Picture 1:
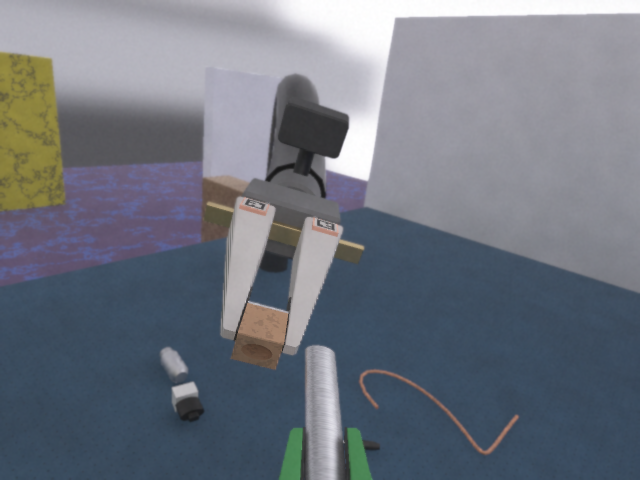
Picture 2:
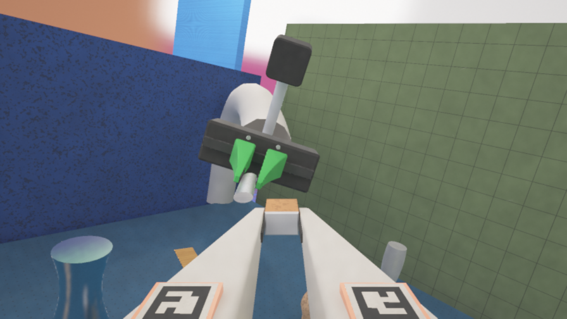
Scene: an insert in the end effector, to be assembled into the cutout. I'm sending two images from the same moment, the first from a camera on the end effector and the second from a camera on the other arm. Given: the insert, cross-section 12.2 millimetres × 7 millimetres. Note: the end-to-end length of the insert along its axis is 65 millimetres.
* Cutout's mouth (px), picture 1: [256, 352]
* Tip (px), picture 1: [320, 353]
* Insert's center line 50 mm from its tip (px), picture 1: [325, 472]
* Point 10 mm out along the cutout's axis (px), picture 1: [252, 369]
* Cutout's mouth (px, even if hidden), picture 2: [281, 209]
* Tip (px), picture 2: [243, 197]
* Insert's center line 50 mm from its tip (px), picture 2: [248, 180]
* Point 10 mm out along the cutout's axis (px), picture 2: [281, 203]
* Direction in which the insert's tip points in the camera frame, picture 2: [0.05, 0.14, -0.99]
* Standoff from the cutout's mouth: 0 mm
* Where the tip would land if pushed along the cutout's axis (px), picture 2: [243, 197]
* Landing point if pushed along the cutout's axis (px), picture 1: [320, 352]
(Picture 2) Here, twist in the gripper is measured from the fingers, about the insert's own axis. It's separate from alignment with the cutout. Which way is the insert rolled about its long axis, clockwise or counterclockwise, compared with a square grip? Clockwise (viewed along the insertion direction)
Clockwise
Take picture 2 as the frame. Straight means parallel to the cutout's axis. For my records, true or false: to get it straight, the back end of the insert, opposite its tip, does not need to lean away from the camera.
True
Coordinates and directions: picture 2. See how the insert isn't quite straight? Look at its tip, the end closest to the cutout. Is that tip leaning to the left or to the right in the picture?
Right
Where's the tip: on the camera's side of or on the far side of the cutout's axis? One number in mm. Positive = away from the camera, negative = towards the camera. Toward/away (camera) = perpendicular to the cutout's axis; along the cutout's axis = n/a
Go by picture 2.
-2
